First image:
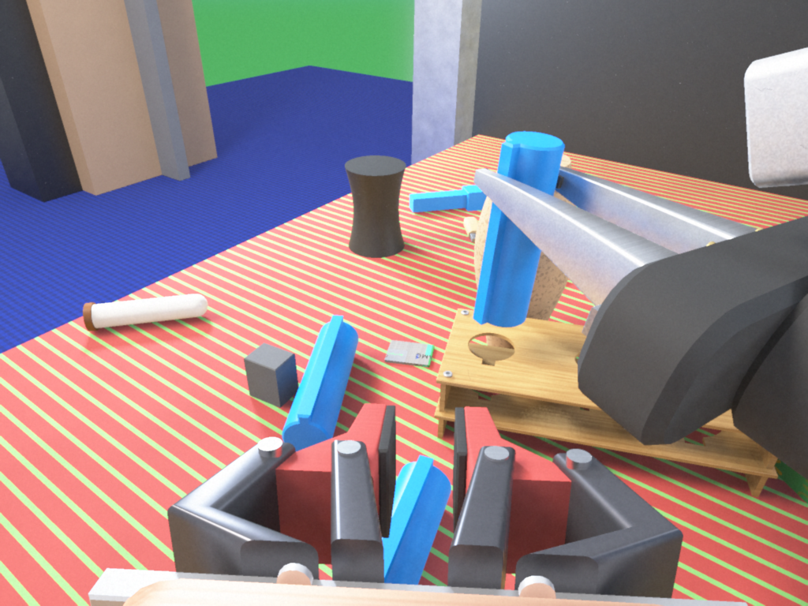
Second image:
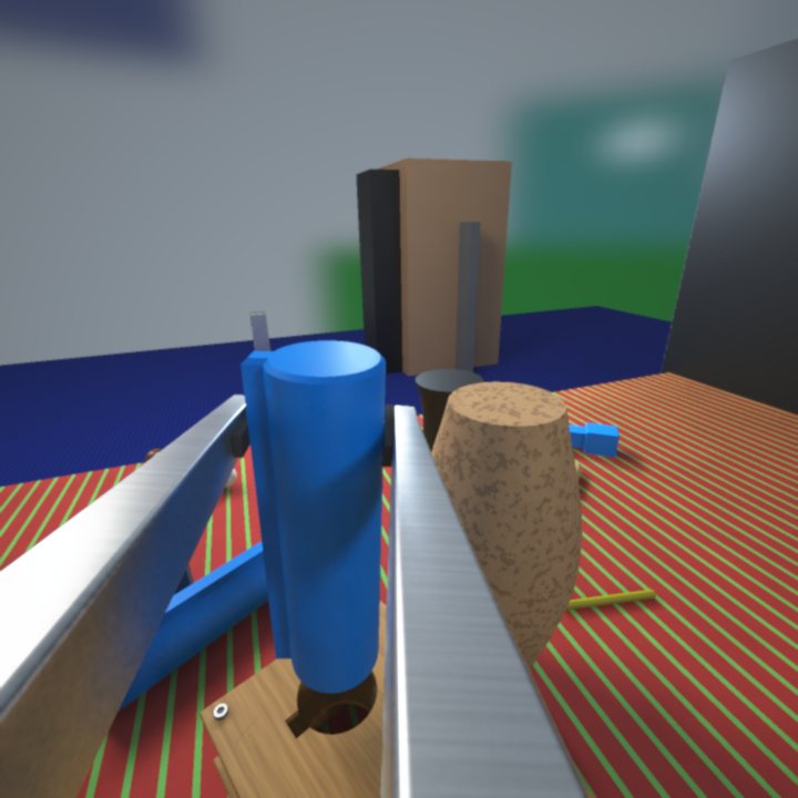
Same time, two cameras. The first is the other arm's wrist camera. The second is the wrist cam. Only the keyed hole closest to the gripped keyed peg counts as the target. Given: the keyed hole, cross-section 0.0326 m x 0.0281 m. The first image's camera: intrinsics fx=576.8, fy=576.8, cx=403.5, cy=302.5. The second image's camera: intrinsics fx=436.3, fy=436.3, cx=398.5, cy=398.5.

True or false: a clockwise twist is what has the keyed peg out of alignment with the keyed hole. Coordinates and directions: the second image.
True
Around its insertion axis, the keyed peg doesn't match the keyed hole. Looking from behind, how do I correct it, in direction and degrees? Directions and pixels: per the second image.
Counter-clockwise by 42°
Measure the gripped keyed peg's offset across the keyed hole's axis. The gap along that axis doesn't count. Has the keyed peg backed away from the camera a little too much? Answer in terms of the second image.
No
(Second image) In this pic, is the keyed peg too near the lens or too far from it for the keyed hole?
Too near
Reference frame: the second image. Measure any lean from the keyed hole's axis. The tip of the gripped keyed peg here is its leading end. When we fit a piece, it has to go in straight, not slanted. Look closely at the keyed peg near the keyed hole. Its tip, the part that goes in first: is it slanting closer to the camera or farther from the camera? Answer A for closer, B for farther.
B
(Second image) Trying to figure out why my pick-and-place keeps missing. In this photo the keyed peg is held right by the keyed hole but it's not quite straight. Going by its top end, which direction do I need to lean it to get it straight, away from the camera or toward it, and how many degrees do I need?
Away from the camera, 3°
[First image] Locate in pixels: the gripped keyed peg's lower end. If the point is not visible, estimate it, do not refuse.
(501, 314)
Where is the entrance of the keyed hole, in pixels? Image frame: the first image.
(491, 346)
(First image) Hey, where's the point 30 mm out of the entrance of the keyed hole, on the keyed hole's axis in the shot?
(496, 303)
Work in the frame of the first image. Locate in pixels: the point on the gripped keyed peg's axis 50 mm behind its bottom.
(516, 235)
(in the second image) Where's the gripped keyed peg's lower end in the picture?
(335, 651)
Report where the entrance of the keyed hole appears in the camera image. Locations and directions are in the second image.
(337, 691)
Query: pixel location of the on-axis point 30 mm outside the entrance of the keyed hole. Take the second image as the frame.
(330, 628)
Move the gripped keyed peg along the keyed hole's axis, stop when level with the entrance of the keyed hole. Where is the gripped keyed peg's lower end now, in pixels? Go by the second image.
(340, 700)
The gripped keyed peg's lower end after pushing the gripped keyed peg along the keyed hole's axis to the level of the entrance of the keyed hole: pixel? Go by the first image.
(497, 348)
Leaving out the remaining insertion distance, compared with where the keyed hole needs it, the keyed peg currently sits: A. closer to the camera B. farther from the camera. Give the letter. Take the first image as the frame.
A
